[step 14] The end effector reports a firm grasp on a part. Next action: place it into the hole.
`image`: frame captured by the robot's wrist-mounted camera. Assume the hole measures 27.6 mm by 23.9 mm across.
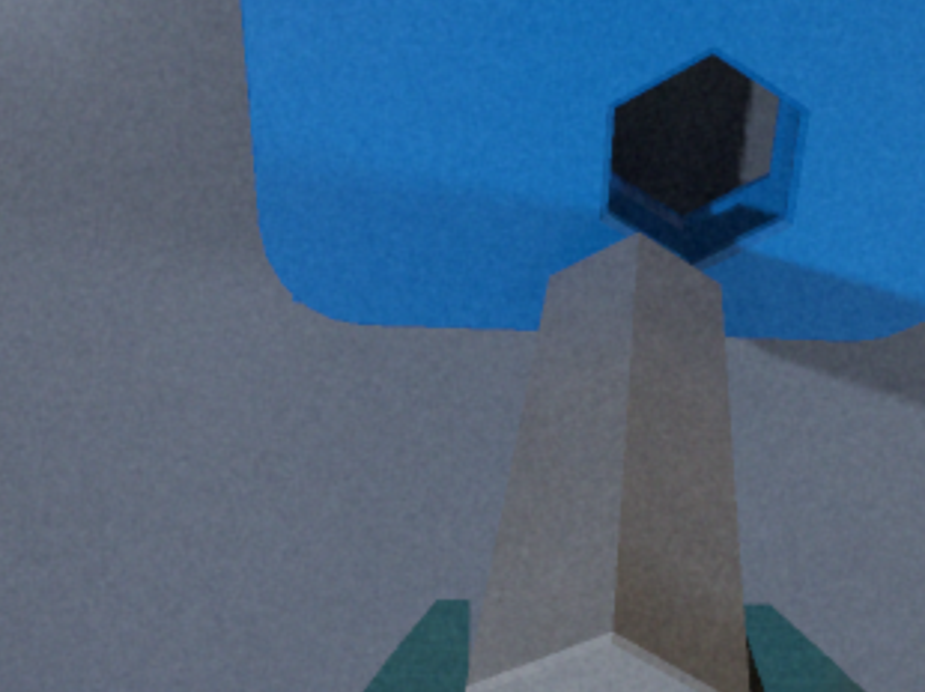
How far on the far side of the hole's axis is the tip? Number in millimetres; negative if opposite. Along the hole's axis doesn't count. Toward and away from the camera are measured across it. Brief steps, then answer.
Tip at (631, 325), hole at (702, 166)
Gap along the axis ≈ 4.7 mm
Pushed straight in, it lands at (630, 312)
Its miss has a component of 130.0 px away from the camera
Scale that way ≈ 7.19 px/mm
Offset = 130.0 / 7.19 = 18.1 mm
So: 18.1
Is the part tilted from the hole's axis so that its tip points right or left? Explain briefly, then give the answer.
Tip at (631, 325)
50 mm back along its center line: (618, 507)
If it were straight, that would be at (642, 505)
The difference has a component of 23.5 px left
At about 9.33 px/mm, that's 23.5 / 9.33 = 2.5 mm
Its tail end leans asin(2.5 / 50) = 3° that way, so its tip points right
So: right
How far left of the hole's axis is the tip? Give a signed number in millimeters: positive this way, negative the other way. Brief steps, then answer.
Tip at (631, 325), hole at (702, 166)
Gap along the axis ≈ 4.7 mm
Pushed straight in, it lands at (630, 312)
Its miss has a component of 90.0 px left
Scale that way ≈ 7.5 px/mm
Offset = 90.0 / 7.5 = 12.0 mm
So: 12.0
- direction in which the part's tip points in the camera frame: [0.13, -0.58, 0.80]
